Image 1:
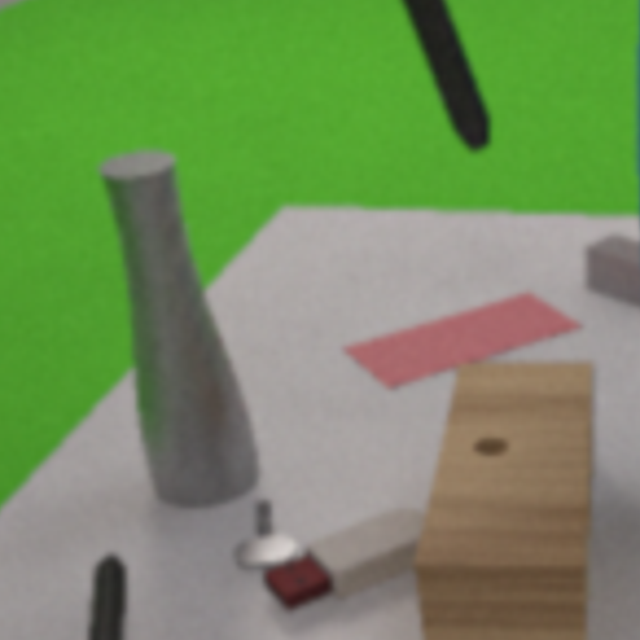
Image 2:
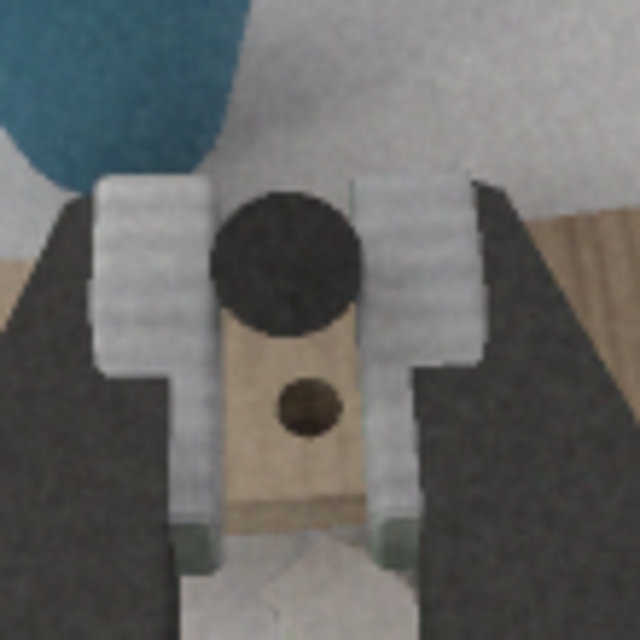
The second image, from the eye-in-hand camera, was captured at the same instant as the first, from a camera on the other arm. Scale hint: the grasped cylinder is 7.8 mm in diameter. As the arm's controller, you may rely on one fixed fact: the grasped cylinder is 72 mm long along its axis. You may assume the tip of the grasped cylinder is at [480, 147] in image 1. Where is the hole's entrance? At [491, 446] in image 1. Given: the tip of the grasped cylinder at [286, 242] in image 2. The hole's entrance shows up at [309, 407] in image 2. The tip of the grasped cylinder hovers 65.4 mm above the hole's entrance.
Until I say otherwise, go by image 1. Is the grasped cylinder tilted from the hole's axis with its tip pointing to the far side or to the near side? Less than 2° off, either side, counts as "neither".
Near side

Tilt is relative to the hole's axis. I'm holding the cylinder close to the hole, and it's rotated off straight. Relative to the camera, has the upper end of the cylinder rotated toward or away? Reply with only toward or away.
away

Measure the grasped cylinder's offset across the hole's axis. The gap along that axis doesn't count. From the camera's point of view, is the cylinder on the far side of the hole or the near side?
The far side

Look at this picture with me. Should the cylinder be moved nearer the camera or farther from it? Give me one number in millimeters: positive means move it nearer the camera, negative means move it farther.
+3 mm

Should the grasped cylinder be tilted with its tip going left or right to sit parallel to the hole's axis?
Left

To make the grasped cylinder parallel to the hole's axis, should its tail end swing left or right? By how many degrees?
18.4° right
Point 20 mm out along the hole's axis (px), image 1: [486, 365]
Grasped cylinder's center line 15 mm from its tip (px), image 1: [451, 71]
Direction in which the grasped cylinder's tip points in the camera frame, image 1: [0.37, 0.77, 0.52]
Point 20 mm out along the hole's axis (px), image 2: [311, 370]
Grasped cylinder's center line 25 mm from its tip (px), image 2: [286, 247]
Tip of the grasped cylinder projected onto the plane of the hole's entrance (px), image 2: [285, 399]
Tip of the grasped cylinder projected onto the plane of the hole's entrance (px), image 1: [497, 440]

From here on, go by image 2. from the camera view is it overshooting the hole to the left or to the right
to the left
